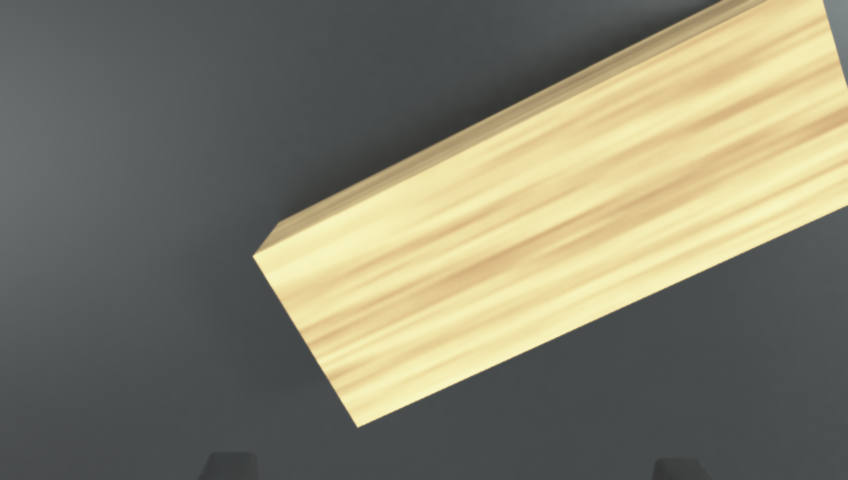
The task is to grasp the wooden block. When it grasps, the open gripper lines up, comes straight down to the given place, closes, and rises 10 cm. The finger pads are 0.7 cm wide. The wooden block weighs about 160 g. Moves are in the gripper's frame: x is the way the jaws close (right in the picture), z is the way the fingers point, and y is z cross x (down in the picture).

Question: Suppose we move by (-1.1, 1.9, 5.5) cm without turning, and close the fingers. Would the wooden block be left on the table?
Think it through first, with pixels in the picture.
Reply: Open fingertips: (267, 399) and (518, 403)
Their height above the table: 4.0 cm
Way in: clear.
Between the pads: nothing. They close 0.7 cm short of it.
Answer: Yes

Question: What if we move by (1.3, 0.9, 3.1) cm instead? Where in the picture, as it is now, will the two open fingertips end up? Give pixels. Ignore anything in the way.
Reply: (355, 417) and (650, 422)
